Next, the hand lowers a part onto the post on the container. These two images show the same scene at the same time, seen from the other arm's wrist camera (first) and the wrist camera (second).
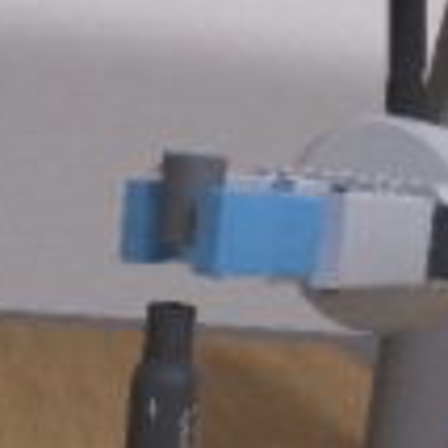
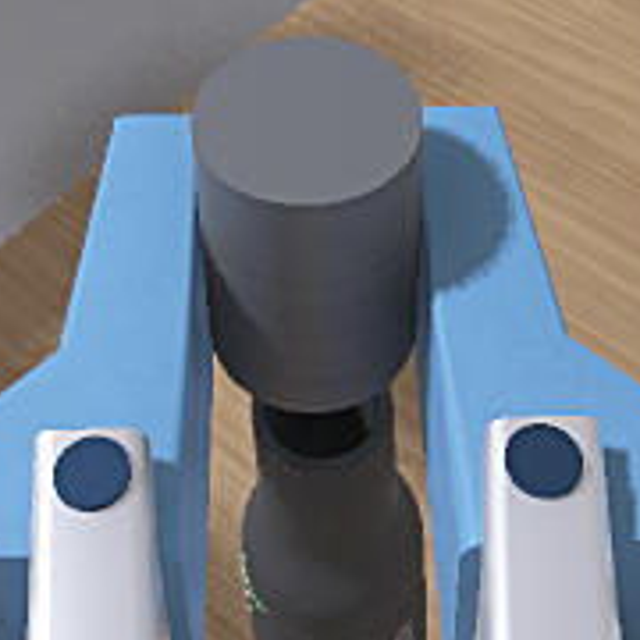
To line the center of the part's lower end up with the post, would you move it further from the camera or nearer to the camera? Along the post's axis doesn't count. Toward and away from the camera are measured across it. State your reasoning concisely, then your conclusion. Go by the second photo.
The second photo: leading end at (313, 322), post at (321, 405)
The first photo: leading end at (187, 244), post at (172, 305)
Let g be the gap along the axis, d the offset away from the second photo's camera, and s the offset to the right in the second photo
s ≈ -0.2 mm
In the second photo it looks 6.0 mm out along the axis: 0.57 g + 0.82 d = 6.0
In the first photo it looks 15.3 mm out along the axis: 0.98 g - 0.15 d + 0.1 s = 15.3
Solving: g = 15.1 mm, d = -3.2 mm
=> Further
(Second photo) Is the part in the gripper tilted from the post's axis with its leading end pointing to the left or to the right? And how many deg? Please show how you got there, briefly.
Leading end at (313, 322)
20 mm back along its center line: (307, 140)
If it were straight, that would be at (298, 140)
The difference has a component of 9.1 px to the right
At about 14.27 px/mm, that's 9.1 / 14.27 = 0.6 mm
Its tail end leans asin(0.6 / 20) = 2° that way, so its leading end points to the left
=> Left, 2°
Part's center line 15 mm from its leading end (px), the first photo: (192, 184)
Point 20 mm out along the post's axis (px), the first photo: (181, 225)
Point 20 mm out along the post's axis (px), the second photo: (309, 248)
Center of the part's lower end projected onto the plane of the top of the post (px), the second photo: (322, 438)
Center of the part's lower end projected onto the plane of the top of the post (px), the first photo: (180, 304)
